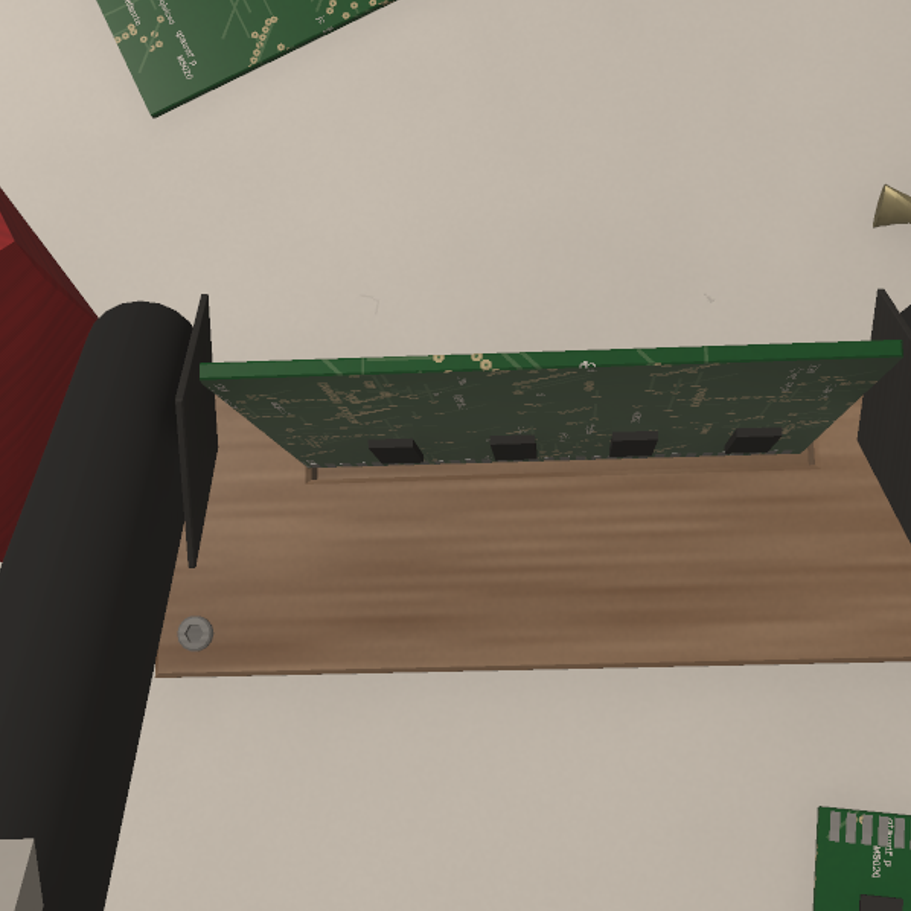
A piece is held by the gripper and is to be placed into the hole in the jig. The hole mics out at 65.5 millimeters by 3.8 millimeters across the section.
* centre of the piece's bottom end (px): [551, 455]
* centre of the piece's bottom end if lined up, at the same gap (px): [560, 454]
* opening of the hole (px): [560, 457]
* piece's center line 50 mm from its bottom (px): [547, 388]
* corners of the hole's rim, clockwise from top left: [310, 450], [813, 434], [815, 464], [310, 479]
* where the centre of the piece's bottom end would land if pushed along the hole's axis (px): [552, 457]
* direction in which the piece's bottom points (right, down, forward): [0.07, 0.20, 0.98]
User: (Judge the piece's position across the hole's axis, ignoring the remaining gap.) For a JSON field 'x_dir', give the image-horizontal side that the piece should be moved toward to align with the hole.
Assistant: right
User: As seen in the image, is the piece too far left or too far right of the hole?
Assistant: Too far left
